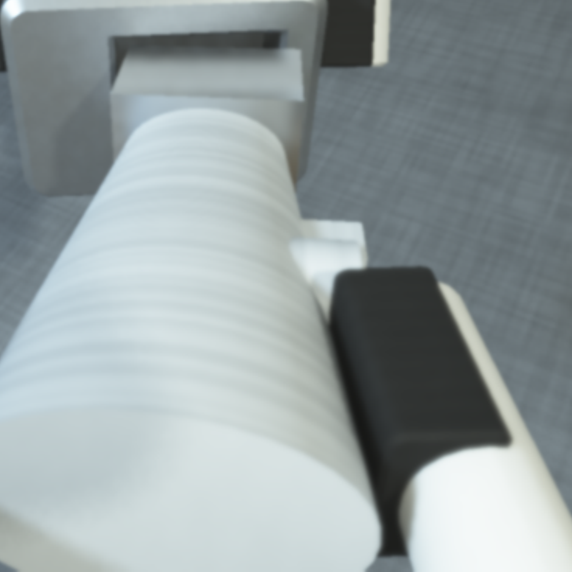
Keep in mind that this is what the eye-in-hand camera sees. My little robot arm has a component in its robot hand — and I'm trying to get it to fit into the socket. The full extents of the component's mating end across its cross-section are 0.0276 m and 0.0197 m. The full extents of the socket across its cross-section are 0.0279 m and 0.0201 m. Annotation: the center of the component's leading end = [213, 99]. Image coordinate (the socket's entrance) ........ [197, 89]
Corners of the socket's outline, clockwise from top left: [114, 41], [282, 34], [273, 133], [119, 139]
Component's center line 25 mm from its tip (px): [201, 173]
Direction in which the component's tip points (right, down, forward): [0.15, -0.53, 0.84]
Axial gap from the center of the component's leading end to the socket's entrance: 3.4 mm
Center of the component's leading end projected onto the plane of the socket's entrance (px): [211, 88]
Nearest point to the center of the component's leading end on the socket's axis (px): [198, 100]
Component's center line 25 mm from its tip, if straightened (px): [229, 191]
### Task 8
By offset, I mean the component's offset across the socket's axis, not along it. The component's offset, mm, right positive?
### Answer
2.5 mm
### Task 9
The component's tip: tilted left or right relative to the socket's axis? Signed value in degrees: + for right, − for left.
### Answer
+8
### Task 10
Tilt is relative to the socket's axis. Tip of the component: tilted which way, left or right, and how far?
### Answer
8° to the right
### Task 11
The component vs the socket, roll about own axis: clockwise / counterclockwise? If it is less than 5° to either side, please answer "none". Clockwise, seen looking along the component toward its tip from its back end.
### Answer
none
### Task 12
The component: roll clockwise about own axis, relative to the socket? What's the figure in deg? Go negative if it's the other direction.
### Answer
0
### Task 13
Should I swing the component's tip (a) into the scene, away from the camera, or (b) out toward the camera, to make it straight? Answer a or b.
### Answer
b
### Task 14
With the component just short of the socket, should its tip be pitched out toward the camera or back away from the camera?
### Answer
Out toward the camera
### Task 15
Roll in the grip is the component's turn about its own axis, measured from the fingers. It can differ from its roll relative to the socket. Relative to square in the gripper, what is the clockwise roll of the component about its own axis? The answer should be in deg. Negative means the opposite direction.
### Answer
0
